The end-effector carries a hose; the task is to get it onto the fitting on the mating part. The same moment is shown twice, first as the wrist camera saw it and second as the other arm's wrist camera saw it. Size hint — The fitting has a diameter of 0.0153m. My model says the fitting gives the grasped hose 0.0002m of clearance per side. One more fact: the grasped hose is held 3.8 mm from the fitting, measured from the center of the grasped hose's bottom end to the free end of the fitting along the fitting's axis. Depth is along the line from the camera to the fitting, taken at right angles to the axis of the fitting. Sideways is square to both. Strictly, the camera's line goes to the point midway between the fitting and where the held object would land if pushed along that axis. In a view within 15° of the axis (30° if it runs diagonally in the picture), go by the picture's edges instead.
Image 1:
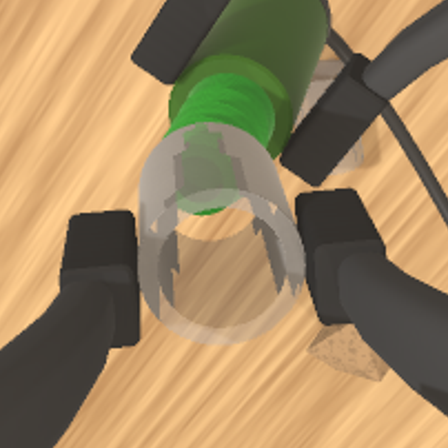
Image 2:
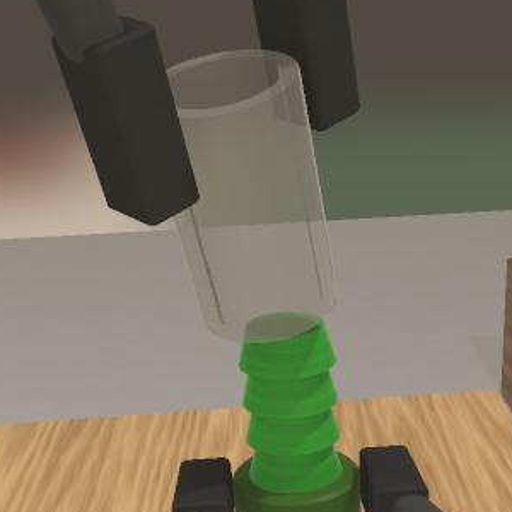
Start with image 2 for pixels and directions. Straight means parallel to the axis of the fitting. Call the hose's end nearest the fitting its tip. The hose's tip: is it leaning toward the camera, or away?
away

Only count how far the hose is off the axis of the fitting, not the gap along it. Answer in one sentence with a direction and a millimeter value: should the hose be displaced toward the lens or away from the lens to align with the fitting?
It should be displaced 1.6 mm away from the lens.

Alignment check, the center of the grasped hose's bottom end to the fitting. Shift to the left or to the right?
Right

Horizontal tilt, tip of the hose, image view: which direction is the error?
Right

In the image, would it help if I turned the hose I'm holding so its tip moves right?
No

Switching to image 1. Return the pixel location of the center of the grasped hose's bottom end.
[209, 190]

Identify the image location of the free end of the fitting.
[198, 179]

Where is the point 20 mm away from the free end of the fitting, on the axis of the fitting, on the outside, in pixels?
[167, 241]

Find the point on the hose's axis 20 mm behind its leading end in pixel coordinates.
[216, 235]

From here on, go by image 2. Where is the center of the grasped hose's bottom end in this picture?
[270, 303]

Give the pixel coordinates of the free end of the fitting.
[284, 324]

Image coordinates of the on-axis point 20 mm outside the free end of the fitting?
[274, 186]

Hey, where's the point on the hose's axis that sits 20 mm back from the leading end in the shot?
[240, 175]

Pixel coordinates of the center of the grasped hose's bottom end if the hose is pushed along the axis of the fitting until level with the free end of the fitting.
[272, 328]

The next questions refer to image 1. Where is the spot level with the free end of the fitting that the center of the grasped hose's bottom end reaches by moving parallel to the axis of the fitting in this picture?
[214, 179]
